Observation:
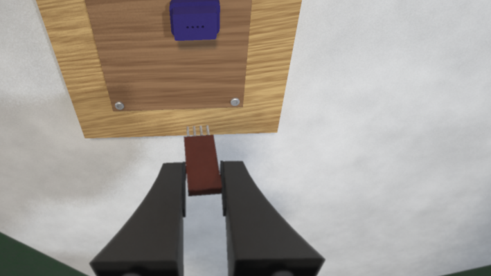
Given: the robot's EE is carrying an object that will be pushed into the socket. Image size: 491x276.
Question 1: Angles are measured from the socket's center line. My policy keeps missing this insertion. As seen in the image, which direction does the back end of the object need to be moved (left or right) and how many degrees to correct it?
Left, 4 degrees
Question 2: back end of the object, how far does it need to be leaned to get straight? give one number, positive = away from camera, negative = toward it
+3°
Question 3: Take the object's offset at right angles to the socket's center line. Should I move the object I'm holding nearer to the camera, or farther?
I should move it nearer.
